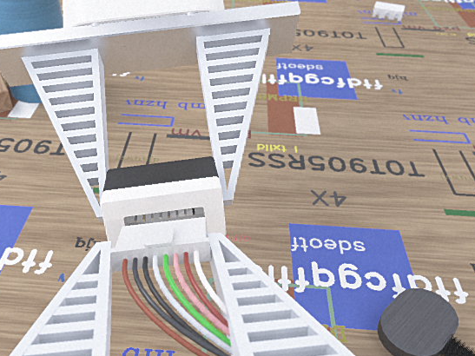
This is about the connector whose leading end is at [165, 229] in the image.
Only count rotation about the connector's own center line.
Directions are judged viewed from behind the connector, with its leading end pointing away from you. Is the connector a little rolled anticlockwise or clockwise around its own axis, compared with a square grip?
Anticlockwise
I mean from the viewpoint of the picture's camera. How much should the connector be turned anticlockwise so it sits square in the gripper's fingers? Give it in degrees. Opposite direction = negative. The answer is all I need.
-6
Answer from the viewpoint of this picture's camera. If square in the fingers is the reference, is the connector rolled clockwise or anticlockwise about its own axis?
Anticlockwise
